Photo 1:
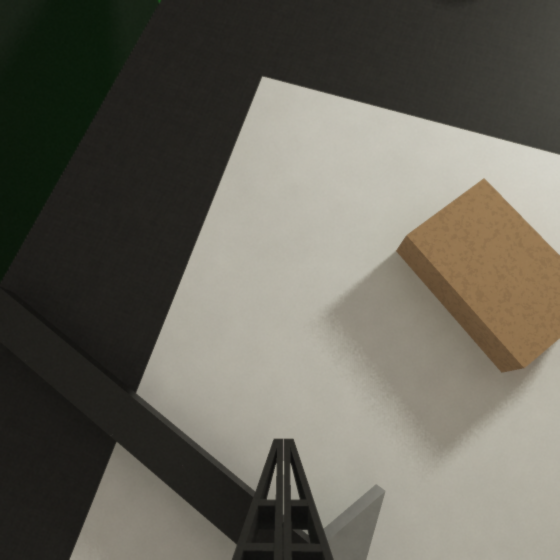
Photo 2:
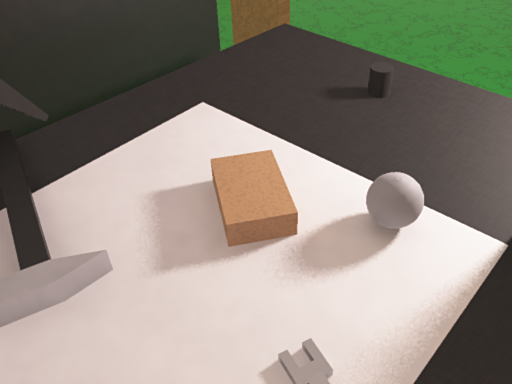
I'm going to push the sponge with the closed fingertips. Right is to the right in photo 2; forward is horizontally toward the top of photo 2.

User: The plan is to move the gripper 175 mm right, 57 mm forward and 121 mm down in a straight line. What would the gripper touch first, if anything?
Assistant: The sponge
